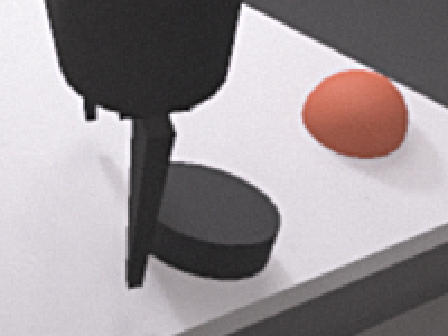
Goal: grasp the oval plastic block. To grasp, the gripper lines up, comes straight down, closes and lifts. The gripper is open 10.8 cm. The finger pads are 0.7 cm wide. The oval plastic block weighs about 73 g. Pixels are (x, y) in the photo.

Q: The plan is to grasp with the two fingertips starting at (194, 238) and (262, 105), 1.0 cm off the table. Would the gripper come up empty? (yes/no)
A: yes
